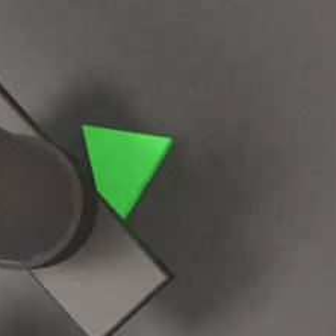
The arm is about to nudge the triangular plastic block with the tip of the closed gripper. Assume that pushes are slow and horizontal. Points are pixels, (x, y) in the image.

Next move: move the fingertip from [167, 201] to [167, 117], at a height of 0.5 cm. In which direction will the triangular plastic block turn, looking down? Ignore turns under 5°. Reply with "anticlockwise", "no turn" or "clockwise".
anticlockwise
